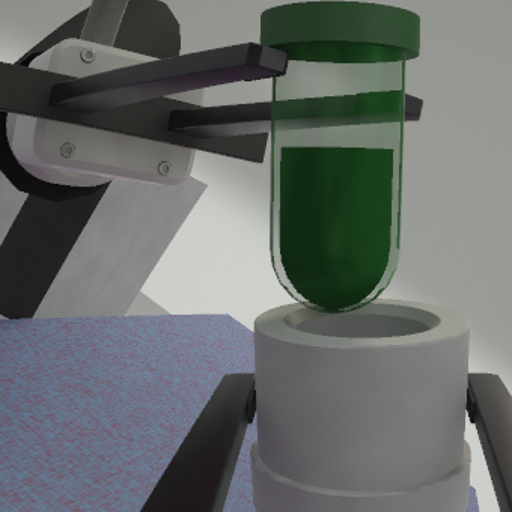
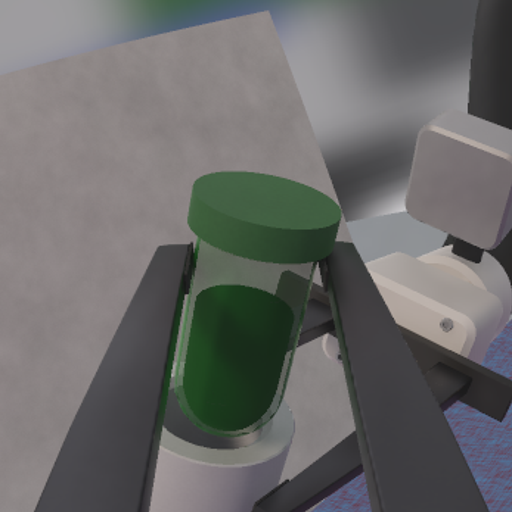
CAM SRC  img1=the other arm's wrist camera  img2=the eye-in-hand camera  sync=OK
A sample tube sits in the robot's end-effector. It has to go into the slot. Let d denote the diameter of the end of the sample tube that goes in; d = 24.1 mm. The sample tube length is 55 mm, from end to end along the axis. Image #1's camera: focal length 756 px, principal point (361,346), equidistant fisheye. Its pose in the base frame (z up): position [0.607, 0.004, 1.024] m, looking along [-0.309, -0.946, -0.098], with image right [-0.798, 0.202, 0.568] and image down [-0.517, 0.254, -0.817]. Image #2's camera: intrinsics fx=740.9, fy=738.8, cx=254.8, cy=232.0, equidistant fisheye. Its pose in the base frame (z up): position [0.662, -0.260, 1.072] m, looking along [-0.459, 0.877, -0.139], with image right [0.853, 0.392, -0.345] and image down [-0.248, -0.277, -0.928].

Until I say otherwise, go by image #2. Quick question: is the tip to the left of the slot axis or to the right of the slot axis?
right

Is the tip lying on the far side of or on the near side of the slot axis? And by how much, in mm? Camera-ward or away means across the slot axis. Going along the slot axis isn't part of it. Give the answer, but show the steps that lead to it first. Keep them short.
Image #2: tip at (221,424), slot at (212,408)
Image #1: tip at (333,311), slot at (362,318)
Let g be the gap along the axis, d the offset away from image #2's camera, and s the offset to the right in image #2
s ≈ 2.8 mm
In image #2 it looks -3.0 mm out along the axis: 0.81 g + 0.59 d - 0.01 s = -3.0
In image #1 it looks 1.4 mm out along the axis: 0.98 g - 0.19 d - 0.11 s = 1.4
Solving: g = 0.6 mm, d = -5.9 mm
So: 5.9 mm to the near side

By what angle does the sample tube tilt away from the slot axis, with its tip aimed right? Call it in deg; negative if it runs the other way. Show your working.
Tip at (221,424)
50 mm back along its center line: (263,220)
If it were straight, that would be at (269,221)
The difference has a component of 6.4 px left
At about 5.18 px/mm, that's 6.4 / 5.18 = 1.2 mm
Its back end leans asin(1.2 / 50) = 1° that way, so its tip points right
So: 1

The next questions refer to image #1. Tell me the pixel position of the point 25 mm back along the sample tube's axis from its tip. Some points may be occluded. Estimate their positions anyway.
(336,177)

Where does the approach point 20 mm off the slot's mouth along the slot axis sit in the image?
(362,209)

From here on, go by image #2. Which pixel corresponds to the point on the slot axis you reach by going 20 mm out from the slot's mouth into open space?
(228,336)

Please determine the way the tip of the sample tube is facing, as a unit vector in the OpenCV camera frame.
[-0.18, 0.91, 0.38]

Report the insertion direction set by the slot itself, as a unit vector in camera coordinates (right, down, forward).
[-0.21, 0.90, 0.38]

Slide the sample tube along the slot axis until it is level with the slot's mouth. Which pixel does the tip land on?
(220,426)

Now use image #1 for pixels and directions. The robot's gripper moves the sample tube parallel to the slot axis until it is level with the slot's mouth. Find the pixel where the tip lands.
(333,314)
